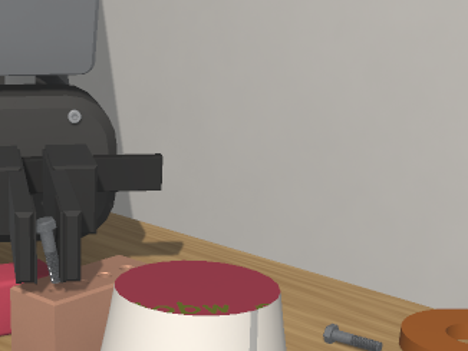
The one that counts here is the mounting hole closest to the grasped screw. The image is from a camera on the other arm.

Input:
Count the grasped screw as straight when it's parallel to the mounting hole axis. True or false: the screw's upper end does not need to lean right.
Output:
false

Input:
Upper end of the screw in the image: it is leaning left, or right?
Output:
left

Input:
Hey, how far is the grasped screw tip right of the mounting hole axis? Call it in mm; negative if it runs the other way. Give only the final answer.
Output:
0.1

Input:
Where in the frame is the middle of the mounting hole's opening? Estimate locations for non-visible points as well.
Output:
(57, 289)

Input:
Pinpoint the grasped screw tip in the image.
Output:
(57, 281)

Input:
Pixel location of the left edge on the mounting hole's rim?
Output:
(49, 289)

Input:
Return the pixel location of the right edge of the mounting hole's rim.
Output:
(64, 289)

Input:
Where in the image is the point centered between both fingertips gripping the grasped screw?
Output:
(48, 248)

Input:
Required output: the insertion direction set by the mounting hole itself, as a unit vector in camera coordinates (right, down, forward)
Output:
[0.01, 0.92, 0.39]

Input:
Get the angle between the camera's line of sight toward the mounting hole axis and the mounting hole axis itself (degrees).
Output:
70

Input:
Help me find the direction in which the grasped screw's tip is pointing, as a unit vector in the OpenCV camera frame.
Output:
[0.21, 0.89, 0.40]

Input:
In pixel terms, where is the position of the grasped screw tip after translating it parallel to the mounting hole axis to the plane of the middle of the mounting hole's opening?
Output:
(57, 290)

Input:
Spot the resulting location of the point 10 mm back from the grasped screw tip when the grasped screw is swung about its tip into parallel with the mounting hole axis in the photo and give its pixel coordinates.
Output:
(57, 249)

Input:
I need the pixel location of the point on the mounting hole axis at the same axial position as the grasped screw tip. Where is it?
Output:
(57, 280)
